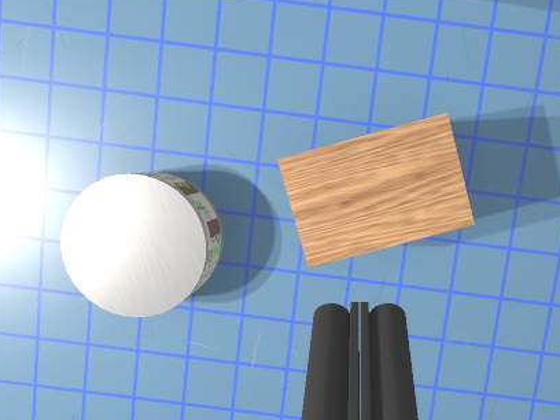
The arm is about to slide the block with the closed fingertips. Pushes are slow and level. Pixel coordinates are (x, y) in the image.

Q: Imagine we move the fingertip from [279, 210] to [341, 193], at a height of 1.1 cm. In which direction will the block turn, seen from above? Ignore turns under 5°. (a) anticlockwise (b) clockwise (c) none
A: c

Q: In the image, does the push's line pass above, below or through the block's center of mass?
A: Through it

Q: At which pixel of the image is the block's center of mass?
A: [374, 187]
